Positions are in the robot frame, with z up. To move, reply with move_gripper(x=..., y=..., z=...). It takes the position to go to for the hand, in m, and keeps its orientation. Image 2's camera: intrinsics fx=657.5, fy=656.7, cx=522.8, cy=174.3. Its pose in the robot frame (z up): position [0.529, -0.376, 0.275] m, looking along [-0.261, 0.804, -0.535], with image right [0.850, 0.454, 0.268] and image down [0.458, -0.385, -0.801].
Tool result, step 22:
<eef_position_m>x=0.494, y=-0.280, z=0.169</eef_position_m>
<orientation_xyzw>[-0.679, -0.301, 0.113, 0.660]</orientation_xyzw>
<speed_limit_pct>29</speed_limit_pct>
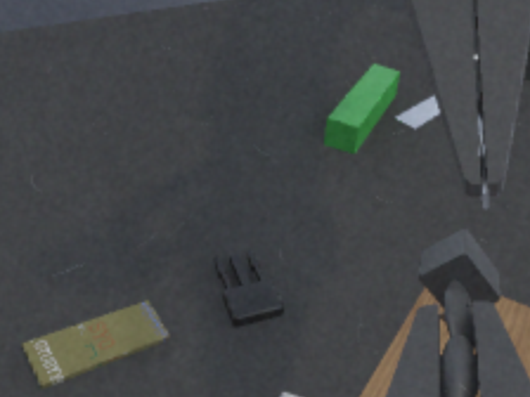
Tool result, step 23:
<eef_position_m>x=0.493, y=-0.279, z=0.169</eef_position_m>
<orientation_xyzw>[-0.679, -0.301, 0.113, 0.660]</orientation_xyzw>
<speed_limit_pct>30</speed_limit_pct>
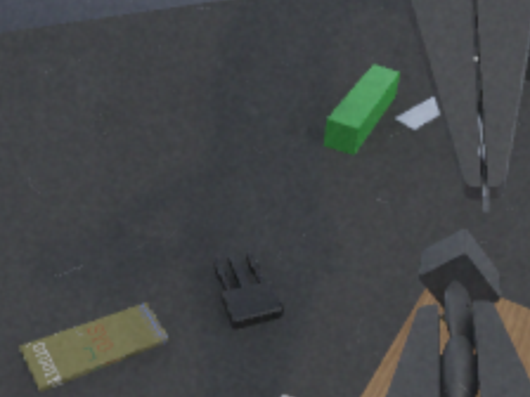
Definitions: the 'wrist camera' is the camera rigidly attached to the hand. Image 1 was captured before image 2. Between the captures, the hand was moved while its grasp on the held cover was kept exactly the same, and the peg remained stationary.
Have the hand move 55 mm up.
move_gripper(x=0.493, y=-0.279, z=0.224)
